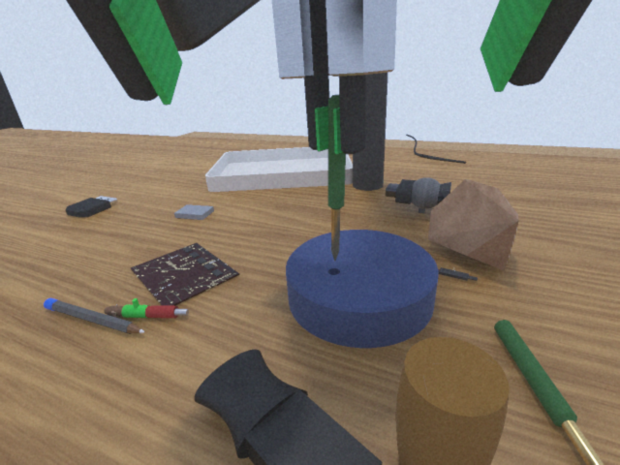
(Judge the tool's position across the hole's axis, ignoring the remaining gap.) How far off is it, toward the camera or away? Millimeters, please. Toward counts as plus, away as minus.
-4 mm
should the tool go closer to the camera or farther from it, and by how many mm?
closer to the camera, 4 mm
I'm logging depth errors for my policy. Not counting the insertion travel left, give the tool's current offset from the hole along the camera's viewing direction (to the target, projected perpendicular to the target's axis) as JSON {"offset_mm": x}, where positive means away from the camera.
{"offset_mm": 4}
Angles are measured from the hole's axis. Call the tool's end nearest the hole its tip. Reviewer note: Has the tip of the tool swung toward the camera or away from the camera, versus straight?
The tip has swung 2° away from the camera.
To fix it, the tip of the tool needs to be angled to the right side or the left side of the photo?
It needs to be angled to the right side.
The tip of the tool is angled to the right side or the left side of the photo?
It is angled to the left side.
